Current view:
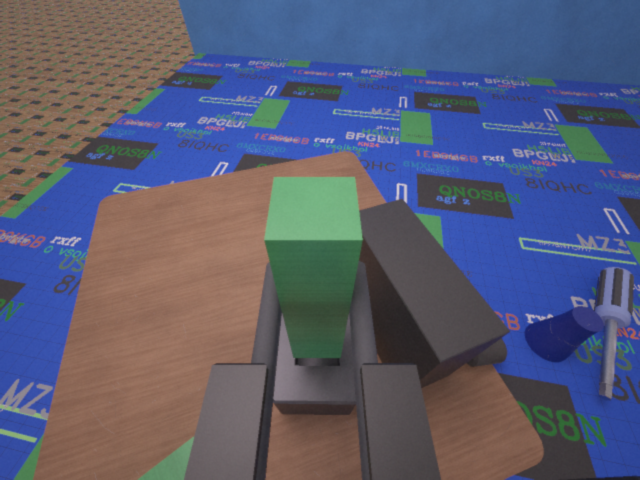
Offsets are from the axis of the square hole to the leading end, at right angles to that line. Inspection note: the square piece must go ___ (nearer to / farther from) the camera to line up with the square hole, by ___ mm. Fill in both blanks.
Farther from, 1.2 mm
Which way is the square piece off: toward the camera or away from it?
Toward the camera, 1.2 mm.
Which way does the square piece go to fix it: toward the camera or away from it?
Away from the camera, 1.2 mm.
